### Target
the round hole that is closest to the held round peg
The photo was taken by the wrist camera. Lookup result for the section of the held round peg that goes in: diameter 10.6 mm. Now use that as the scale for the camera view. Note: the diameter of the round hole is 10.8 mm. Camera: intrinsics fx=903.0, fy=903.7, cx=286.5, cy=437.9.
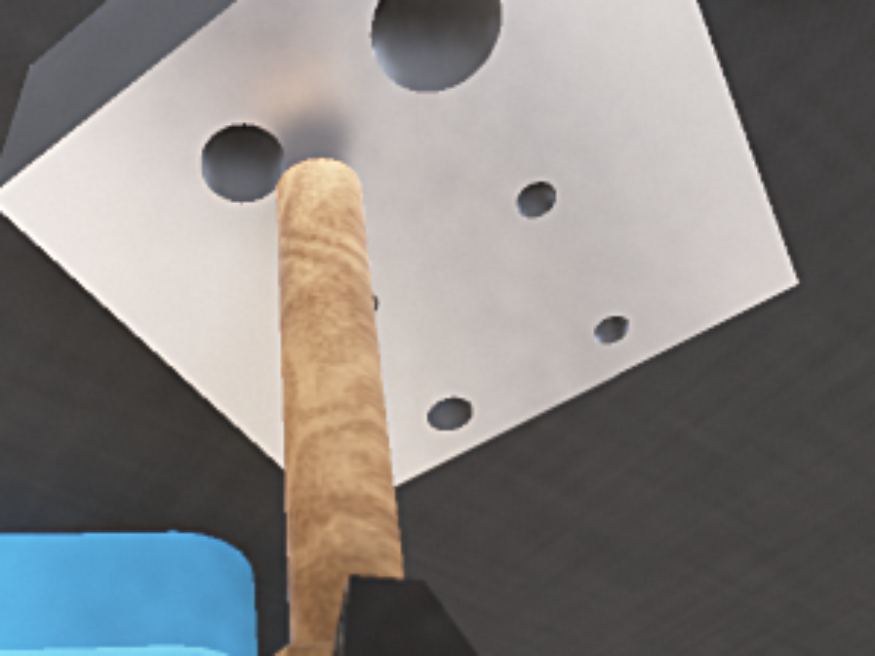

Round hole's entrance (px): (243, 164)
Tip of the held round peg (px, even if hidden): (318, 187)
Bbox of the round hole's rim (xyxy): [200, 123, 285, 202]
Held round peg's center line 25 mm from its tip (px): (329, 345)
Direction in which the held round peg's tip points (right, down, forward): [-0.03, -0.83, 0.55]
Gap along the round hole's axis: 5.2 mm
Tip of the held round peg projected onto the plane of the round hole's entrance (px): (314, 166)
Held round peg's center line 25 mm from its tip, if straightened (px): (340, 310)
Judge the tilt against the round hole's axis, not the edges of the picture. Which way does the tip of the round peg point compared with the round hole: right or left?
Right
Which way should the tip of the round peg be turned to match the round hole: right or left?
Left
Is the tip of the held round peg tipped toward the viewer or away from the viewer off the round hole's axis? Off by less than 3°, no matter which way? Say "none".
Toward
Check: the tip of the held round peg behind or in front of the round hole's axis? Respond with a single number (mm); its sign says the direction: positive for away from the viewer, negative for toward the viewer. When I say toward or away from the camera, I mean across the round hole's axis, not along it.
+1.7
